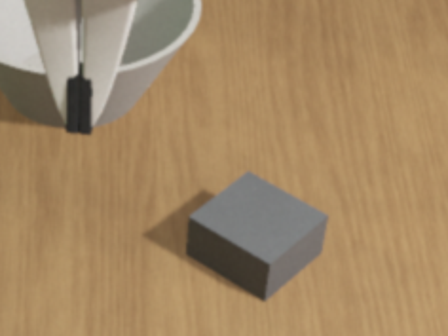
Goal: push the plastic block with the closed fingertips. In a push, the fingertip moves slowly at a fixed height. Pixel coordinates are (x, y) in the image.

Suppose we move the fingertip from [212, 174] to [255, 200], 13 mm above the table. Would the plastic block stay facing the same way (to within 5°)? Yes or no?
No

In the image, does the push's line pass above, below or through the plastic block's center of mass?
Above it

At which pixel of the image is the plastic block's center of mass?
[256, 235]
